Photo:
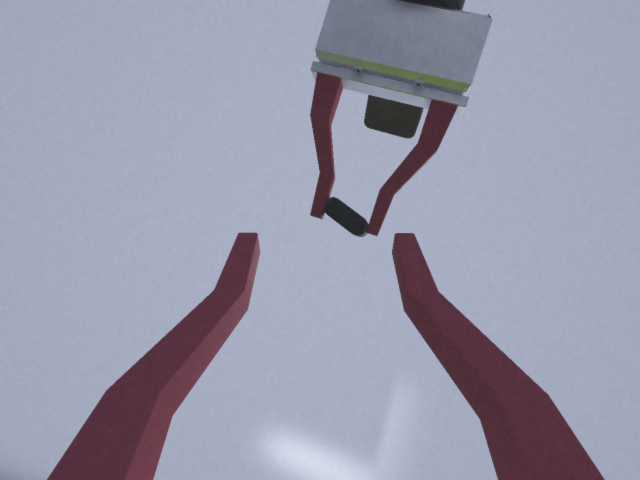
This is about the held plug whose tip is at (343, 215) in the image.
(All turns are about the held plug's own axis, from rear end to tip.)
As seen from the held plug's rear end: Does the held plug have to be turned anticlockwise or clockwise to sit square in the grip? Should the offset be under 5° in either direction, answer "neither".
clockwise
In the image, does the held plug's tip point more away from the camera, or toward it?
toward
